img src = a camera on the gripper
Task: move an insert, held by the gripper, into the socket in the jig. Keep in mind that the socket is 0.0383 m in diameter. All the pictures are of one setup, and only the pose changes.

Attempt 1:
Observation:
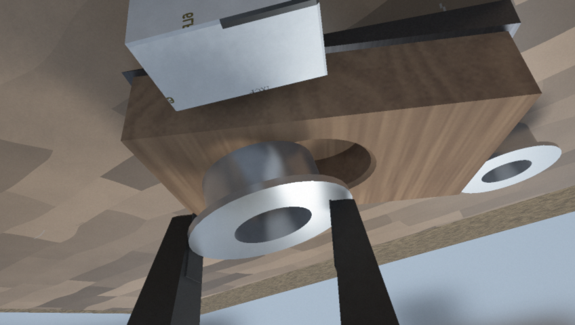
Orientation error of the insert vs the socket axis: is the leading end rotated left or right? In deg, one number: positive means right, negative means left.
-13
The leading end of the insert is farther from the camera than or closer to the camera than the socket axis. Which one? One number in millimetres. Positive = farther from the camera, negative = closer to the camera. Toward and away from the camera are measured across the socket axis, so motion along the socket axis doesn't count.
-8
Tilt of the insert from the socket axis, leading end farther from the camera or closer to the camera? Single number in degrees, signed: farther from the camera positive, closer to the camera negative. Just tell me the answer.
2
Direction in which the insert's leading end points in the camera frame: [-0.28, -0.82, 0.50]

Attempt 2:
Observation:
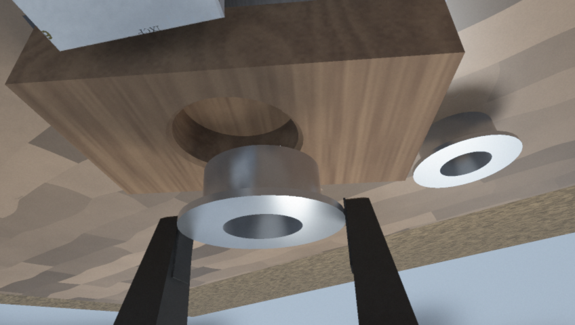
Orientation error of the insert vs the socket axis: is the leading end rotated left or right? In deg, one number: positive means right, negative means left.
-2
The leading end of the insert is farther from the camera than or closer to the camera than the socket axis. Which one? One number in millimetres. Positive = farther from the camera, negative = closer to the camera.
4
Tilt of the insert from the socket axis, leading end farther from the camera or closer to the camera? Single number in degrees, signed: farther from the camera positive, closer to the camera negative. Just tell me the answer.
-2
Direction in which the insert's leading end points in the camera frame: [-0.05, -0.88, 0.47]

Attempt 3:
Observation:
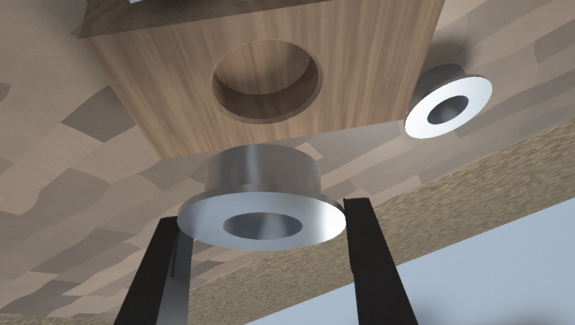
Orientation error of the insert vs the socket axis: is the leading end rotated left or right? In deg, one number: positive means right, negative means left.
8
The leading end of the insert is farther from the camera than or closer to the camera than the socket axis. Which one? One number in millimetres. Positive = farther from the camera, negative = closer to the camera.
1
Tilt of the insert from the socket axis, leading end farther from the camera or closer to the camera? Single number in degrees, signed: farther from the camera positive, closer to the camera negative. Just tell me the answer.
-2
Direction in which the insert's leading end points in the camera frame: [-0.02, -0.86, 0.50]

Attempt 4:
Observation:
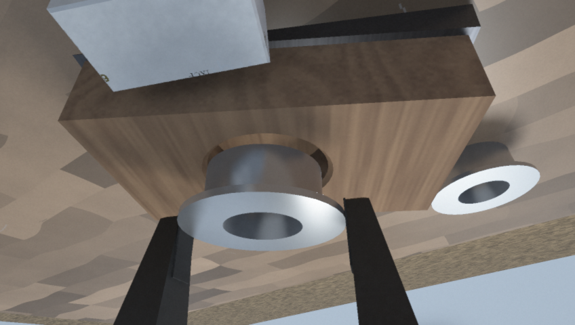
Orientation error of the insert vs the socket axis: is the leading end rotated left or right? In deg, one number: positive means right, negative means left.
0
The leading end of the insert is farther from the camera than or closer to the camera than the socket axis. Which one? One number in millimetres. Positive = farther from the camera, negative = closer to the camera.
-3
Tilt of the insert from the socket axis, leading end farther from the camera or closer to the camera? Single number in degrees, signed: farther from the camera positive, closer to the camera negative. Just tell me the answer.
-3
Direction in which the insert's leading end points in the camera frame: [0.00, -0.86, 0.50]
